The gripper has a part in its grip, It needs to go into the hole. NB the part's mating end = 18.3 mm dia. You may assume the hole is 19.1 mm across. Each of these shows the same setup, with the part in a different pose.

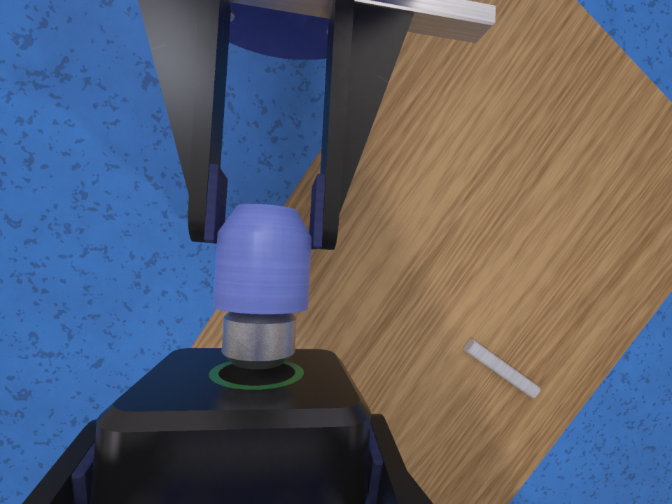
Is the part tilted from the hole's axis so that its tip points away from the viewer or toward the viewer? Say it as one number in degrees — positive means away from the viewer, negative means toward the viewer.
0
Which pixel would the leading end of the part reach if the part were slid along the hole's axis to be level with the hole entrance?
(257, 371)
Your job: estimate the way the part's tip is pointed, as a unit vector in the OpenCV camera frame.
[-0.05, 1.00, -0.04]

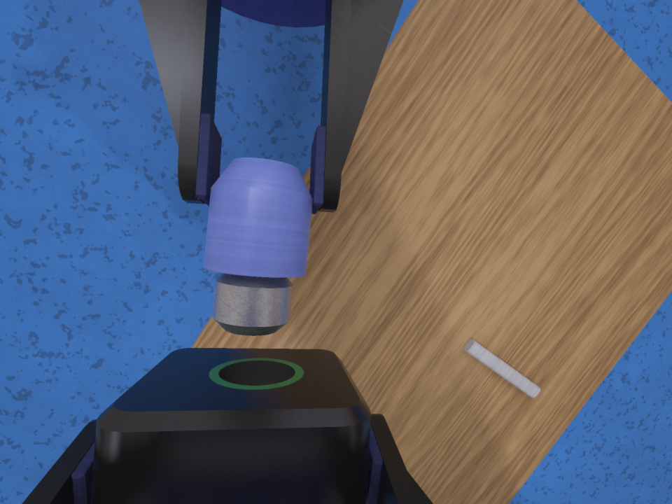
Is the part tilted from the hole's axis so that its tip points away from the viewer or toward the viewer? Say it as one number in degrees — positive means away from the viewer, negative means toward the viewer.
3
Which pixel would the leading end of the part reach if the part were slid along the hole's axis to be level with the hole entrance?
(248, 378)
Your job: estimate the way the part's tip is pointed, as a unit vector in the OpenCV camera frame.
[-0.10, 1.00, 0.02]

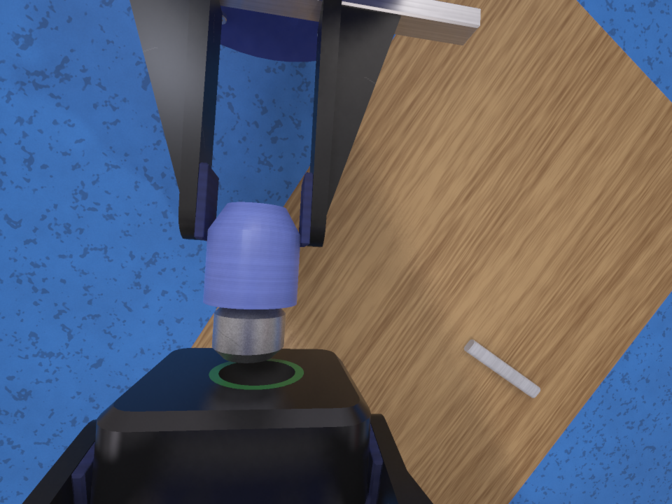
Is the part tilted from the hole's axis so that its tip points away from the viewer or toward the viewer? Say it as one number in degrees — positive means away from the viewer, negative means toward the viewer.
0
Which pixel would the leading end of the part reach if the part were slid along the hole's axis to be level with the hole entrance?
(247, 368)
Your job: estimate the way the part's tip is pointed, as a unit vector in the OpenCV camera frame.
[-0.05, 1.00, -0.03]

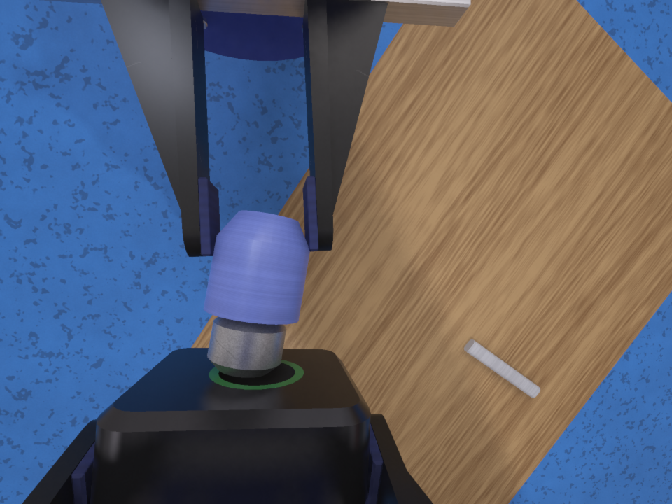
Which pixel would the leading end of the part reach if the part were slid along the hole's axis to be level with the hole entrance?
(243, 371)
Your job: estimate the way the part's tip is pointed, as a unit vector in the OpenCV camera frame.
[-0.16, 0.99, -0.06]

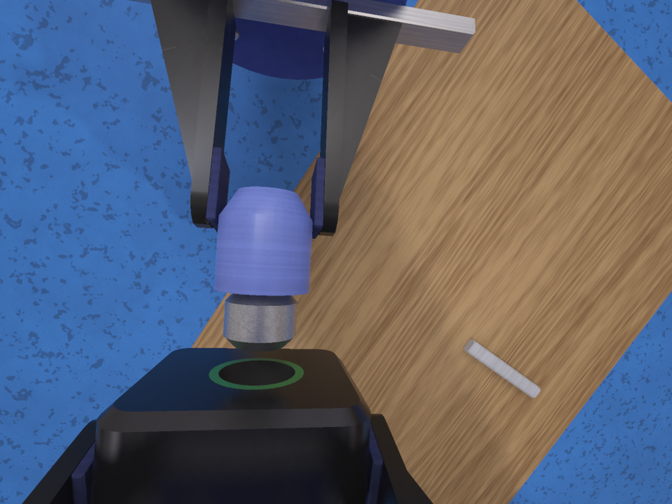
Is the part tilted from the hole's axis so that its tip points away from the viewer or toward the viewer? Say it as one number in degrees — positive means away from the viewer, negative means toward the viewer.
0
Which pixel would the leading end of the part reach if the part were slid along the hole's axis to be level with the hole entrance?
(257, 371)
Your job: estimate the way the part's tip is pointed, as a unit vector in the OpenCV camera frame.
[-0.05, 1.00, -0.04]

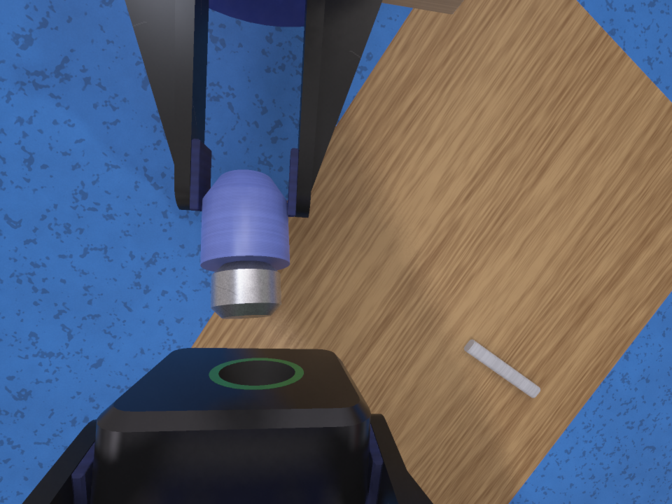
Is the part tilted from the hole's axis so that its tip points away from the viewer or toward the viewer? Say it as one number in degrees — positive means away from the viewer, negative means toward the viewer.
-14
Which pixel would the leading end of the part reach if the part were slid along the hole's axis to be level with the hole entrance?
(243, 366)
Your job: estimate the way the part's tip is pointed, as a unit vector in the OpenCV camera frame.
[0.07, 0.97, -0.25]

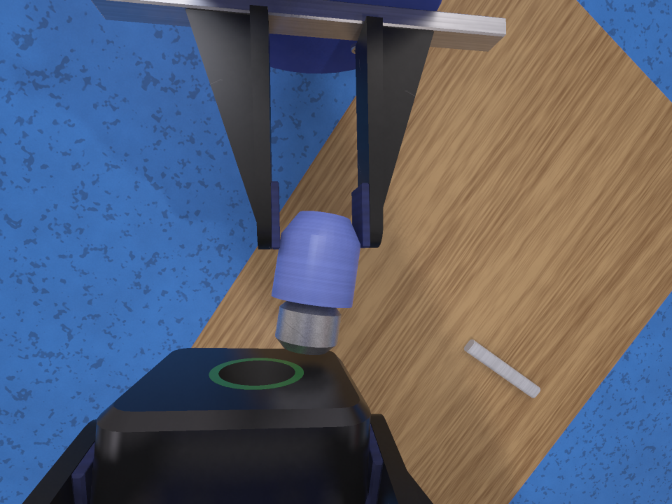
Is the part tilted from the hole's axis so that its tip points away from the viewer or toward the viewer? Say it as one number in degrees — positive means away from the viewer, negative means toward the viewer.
-1
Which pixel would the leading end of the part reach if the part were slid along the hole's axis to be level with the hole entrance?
(304, 360)
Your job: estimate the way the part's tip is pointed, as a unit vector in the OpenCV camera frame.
[-0.14, 0.99, -0.07]

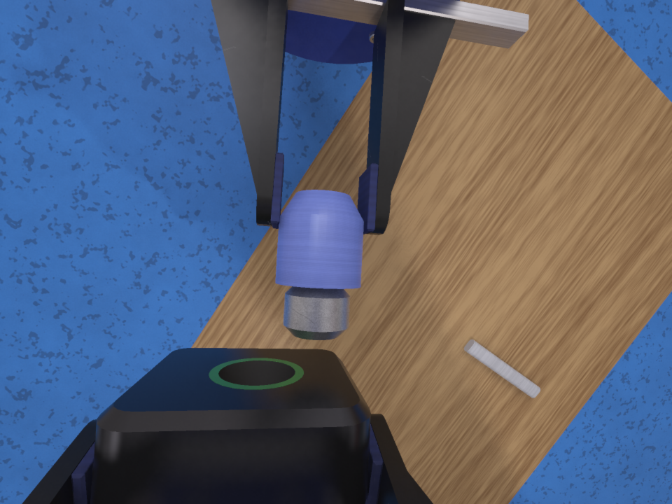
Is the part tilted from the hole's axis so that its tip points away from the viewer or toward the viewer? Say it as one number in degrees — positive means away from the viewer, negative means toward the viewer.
0
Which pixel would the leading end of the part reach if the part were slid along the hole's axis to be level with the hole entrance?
(313, 365)
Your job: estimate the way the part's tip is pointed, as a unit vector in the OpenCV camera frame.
[-0.05, 1.00, -0.04]
